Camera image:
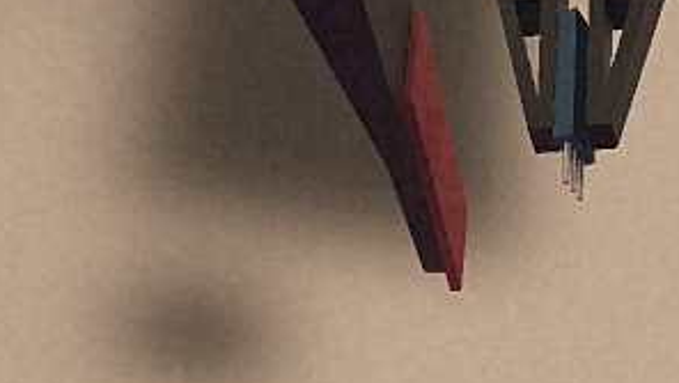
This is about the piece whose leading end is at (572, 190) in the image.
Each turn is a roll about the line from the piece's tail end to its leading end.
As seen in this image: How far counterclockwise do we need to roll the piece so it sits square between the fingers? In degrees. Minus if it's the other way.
-16
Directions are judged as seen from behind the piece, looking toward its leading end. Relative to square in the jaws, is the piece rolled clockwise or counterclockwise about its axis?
Clockwise
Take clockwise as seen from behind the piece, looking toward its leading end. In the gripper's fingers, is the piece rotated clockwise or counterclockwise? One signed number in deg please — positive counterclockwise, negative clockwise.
-16
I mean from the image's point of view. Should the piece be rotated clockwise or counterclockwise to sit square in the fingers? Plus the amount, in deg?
16° clockwise
